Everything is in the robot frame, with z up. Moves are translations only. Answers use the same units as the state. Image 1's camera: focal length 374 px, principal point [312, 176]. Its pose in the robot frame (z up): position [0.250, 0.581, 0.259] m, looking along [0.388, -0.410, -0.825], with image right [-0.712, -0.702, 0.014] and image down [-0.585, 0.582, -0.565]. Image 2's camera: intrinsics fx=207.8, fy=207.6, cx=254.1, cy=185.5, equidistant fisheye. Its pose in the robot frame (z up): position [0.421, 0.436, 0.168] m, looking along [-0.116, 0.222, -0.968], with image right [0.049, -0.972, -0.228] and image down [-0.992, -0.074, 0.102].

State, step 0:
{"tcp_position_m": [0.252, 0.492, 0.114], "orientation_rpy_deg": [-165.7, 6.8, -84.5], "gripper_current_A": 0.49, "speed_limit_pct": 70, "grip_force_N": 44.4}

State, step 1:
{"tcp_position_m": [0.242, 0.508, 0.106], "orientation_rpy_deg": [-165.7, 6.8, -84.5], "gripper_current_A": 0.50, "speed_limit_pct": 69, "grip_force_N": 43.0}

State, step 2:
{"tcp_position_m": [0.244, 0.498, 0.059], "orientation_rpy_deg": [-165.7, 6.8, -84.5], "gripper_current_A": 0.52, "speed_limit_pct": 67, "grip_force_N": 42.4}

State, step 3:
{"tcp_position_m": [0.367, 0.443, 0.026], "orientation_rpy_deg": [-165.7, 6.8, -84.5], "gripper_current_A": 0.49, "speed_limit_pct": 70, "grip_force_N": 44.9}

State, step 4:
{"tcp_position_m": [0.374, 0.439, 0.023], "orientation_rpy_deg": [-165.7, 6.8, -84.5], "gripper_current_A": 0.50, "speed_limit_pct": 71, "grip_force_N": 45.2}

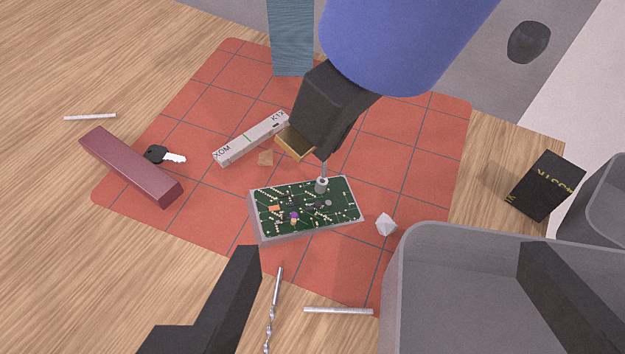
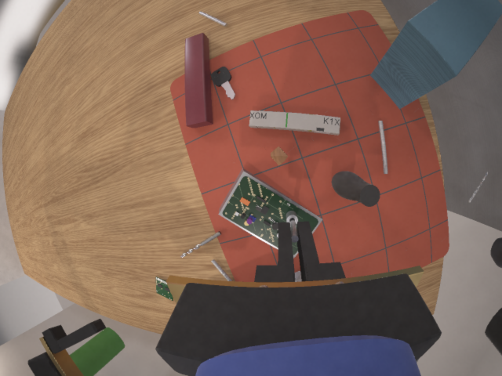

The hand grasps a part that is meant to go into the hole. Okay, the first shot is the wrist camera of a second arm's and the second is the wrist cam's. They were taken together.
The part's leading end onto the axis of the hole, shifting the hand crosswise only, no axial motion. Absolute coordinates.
[0.374, 0.439, 0.023]
